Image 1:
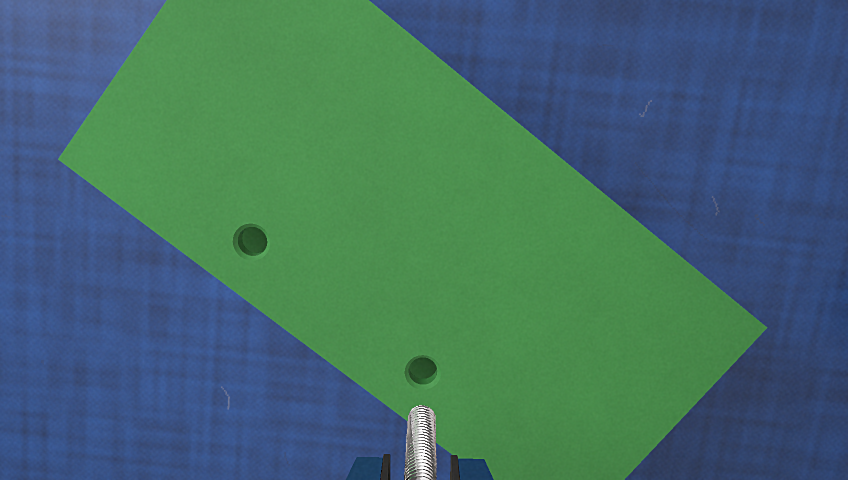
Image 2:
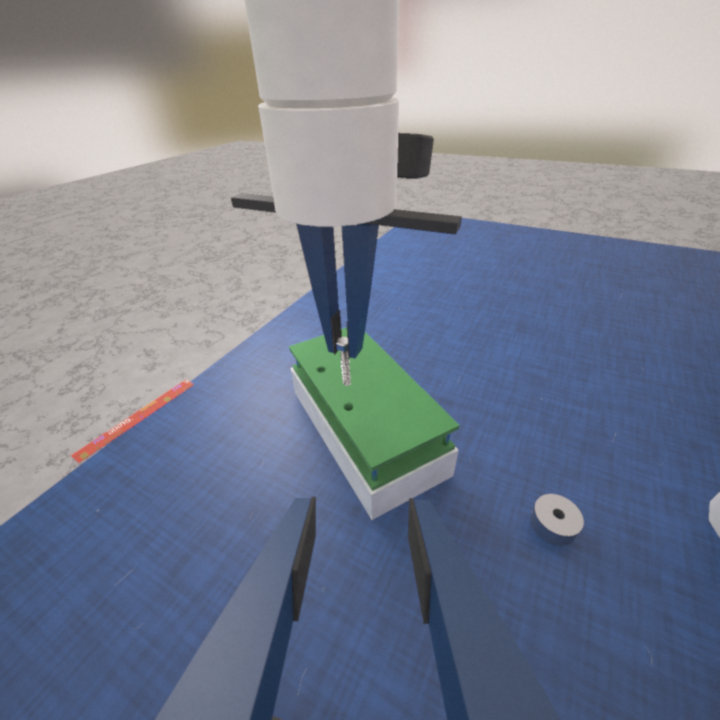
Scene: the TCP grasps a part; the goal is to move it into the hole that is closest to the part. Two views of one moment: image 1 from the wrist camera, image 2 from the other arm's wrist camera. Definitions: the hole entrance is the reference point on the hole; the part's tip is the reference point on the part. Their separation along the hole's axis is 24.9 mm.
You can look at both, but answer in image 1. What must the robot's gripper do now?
It's lined up and straight, so guide it straight in.
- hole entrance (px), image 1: (422, 372)
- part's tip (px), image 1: (421, 417)
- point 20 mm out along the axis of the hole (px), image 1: (422, 407)
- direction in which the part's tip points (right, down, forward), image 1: [0.02, -0.18, 0.98]
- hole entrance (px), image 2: (348, 406)
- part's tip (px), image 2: (346, 383)
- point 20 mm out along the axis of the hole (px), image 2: (347, 388)
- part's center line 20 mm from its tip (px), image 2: (345, 362)
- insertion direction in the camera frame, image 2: [0.03, 0.77, 0.63]
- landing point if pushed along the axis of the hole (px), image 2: (348, 406)
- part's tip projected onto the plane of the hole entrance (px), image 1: (422, 372)

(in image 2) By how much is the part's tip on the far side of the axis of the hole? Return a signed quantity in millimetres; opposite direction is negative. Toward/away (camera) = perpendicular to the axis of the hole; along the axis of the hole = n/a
0.1
